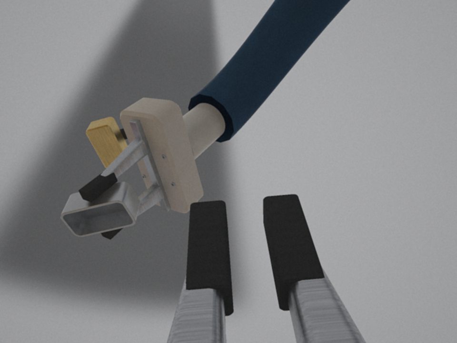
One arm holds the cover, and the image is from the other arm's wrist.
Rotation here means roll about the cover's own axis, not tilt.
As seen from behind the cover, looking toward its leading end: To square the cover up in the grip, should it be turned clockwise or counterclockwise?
counterclockwise

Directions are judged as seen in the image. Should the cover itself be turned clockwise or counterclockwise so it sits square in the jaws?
clockwise

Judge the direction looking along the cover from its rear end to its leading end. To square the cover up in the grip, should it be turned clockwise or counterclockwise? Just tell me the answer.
counterclockwise
